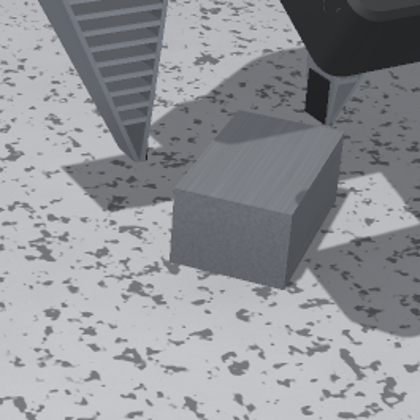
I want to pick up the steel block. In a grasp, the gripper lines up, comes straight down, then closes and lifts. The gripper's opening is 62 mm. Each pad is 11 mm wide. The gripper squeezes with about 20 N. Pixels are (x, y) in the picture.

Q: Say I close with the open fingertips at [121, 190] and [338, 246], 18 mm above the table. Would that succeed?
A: Yes.
